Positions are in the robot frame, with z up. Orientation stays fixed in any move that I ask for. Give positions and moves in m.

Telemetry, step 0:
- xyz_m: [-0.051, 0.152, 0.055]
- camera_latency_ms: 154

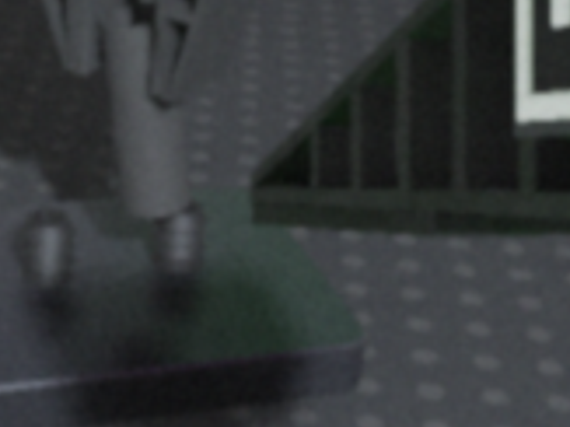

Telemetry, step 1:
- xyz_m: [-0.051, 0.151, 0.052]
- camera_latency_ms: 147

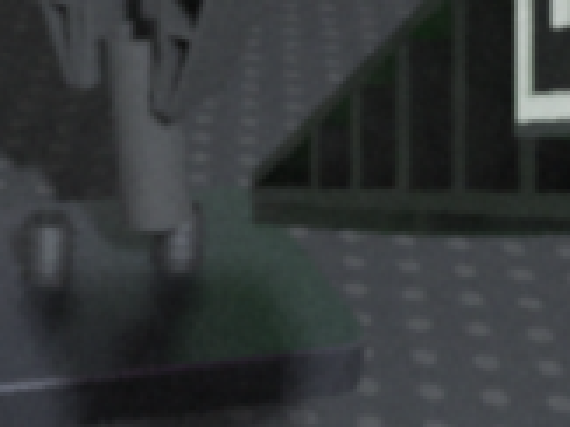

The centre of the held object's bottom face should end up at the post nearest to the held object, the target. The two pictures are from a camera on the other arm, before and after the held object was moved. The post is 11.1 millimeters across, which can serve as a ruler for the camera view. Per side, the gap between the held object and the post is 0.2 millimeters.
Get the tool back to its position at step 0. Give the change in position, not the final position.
[0.000, 0.001, 0.003]
